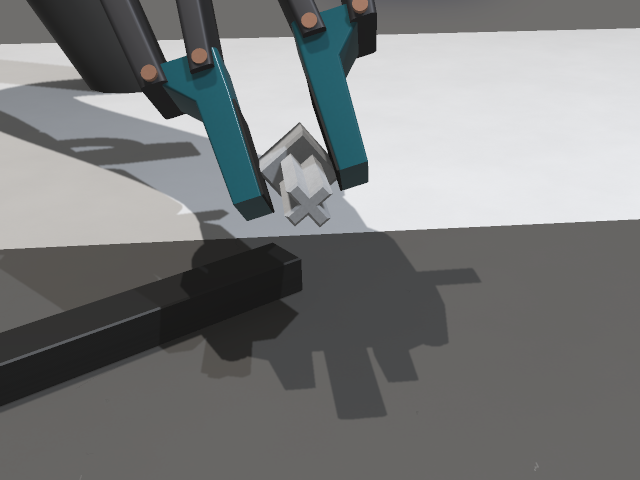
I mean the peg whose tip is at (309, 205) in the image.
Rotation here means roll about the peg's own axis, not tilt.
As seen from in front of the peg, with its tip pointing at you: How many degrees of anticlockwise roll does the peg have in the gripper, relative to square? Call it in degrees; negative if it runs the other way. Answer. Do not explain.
24
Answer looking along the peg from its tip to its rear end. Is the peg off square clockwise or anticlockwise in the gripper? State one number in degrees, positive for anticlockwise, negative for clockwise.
24
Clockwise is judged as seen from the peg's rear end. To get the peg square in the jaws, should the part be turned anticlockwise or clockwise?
anticlockwise
